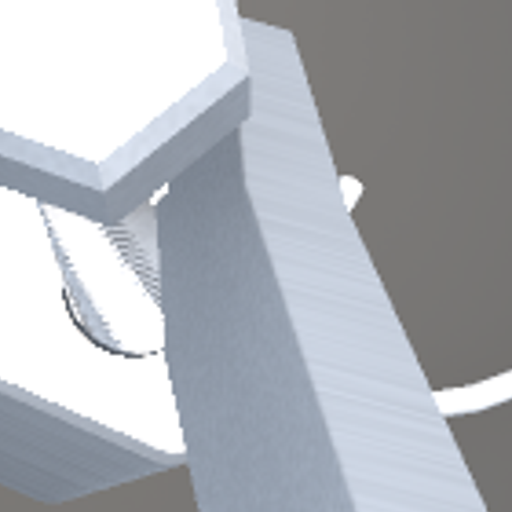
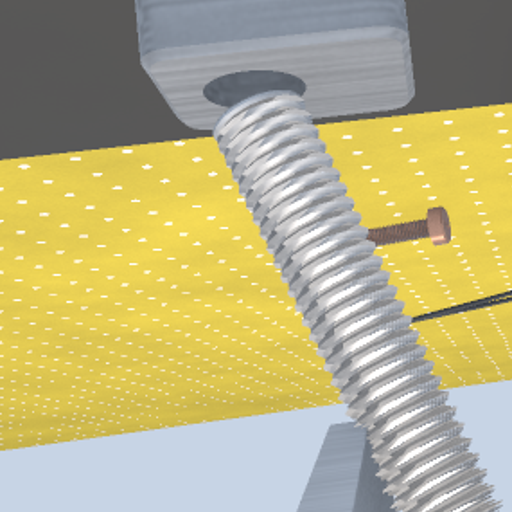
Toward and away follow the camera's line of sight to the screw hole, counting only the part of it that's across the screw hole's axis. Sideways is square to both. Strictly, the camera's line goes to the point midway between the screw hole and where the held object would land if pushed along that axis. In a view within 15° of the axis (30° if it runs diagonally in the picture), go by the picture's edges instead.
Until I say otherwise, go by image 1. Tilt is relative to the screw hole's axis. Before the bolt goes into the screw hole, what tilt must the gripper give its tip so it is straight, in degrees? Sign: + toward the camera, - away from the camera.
+14.3°

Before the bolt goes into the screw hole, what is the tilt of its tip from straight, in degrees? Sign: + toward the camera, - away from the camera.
-14.3°

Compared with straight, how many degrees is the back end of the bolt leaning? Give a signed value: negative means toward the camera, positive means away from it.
-14.3°

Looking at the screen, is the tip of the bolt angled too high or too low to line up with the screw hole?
Too low

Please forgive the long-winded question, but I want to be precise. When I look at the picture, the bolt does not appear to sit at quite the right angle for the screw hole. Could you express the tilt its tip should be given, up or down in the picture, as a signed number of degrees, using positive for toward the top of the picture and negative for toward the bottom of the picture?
+13.2°
